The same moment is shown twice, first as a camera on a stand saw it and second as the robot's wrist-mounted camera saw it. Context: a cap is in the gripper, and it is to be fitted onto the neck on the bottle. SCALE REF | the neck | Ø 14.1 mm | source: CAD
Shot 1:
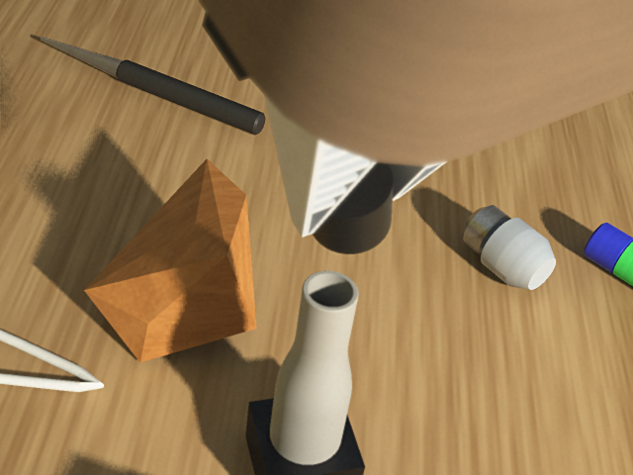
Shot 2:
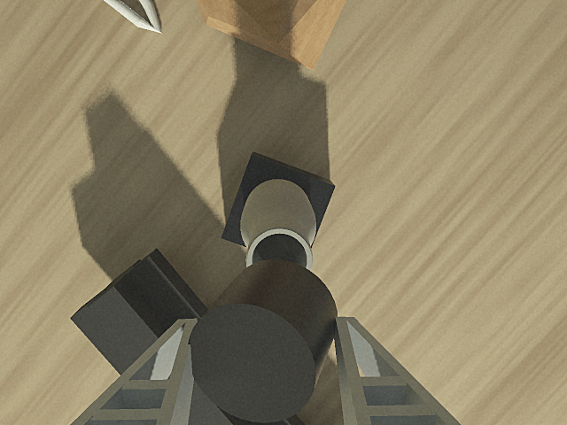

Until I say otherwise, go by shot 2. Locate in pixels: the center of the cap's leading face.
[281, 312]

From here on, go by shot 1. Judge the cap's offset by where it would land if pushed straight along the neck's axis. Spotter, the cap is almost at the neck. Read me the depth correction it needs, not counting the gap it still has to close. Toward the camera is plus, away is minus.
-1.5 mm

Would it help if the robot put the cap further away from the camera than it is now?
Yes

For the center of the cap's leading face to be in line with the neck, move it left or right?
Left

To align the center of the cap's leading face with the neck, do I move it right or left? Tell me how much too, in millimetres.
Left, 1.6 mm

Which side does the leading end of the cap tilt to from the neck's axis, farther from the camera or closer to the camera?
Farther

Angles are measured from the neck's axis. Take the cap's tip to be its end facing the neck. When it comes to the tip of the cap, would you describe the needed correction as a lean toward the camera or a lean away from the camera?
Toward

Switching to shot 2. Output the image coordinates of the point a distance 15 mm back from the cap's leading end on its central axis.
[251, 361]

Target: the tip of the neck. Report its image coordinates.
[279, 260]

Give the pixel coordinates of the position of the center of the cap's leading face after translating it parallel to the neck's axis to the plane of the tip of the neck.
[280, 270]

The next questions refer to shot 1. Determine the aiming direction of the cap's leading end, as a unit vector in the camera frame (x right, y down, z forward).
[0.05, 0.50, 0.86]

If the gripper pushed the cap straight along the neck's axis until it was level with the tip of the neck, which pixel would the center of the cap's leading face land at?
[336, 295]

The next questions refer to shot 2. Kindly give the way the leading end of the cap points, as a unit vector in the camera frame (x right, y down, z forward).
[0.28, -0.31, 0.91]

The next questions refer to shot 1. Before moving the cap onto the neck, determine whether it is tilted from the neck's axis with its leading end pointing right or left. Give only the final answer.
Right

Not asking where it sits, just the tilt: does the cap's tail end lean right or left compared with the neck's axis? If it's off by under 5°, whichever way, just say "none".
Left

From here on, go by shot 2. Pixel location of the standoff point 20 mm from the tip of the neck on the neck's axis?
[280, 289]

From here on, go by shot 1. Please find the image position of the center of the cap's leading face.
[349, 218]

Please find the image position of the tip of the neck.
[330, 290]

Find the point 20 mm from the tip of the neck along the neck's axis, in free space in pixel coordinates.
[340, 231]

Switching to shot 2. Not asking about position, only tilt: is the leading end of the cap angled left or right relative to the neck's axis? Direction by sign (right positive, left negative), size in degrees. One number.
17
